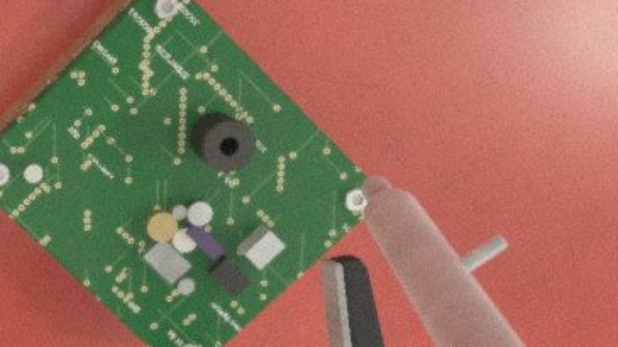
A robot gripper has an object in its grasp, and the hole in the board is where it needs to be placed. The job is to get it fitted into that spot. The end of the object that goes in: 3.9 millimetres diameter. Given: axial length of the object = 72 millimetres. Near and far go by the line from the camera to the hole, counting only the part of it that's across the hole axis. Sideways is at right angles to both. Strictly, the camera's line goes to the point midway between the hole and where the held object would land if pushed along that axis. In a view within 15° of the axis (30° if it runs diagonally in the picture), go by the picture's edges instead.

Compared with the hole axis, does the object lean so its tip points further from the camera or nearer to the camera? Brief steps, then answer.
Tip at x=374, y=187
30 mm back along its center line: x=432, y=274
If it were straight, that would be at x=489, y=249
The difference has a component of 27.3 px nearer to the camera
At about 8.05 px/mm, that's 27.3 / 8.05 = 3.4 mm
Its tail end leans asin(3.4 / 30) = 7° that way, so its tip points further from the camera
=> further
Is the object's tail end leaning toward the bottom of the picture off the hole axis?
yes
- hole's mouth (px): x=229, y=146
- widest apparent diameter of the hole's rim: 20 px
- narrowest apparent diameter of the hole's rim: 19 px
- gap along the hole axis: 68.8 mm
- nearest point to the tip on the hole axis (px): x=369, y=239
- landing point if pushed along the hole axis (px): x=231, y=111
